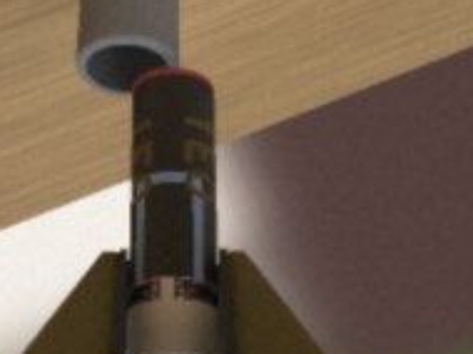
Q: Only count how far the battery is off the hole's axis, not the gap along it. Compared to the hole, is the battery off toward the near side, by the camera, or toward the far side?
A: Toward the near side, 1 mm.

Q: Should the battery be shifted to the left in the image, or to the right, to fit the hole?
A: It should be shifted to the left.
